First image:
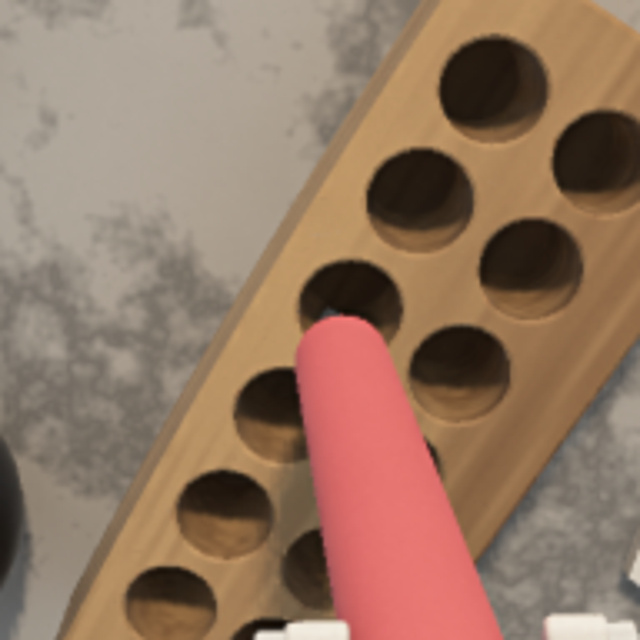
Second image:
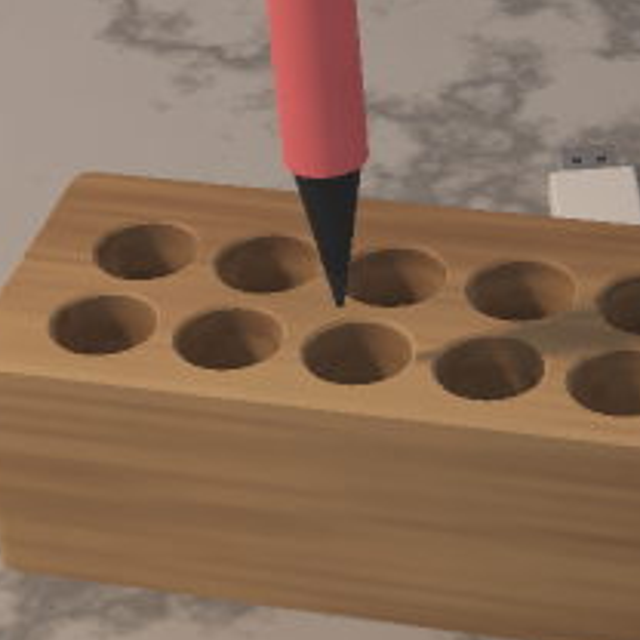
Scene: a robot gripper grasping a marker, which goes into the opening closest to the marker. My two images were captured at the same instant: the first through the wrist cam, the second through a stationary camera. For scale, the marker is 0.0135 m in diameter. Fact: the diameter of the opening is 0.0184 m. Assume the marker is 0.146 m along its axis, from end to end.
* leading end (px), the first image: [328, 312]
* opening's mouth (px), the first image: [350, 312]
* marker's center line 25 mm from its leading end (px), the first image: [340, 358]
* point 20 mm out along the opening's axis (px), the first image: [351, 345]
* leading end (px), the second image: [340, 305]
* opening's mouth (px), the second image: [358, 350]
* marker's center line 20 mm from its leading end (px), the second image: [329, 193]
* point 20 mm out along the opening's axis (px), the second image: [350, 247]
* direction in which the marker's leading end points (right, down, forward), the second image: [0.09, 0.73, 0.68]
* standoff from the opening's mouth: 12 mm
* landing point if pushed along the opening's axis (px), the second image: [344, 366]
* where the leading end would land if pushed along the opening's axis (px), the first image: [328, 294]

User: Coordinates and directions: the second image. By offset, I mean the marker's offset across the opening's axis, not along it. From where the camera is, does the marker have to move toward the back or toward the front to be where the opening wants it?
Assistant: back

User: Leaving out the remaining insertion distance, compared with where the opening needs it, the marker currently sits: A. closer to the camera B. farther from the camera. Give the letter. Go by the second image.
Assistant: A

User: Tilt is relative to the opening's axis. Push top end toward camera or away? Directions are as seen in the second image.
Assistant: toward

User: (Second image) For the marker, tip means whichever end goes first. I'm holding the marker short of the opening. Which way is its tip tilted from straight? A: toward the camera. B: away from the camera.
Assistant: A

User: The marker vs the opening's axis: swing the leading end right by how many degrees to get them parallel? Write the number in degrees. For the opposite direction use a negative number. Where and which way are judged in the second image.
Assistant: -1
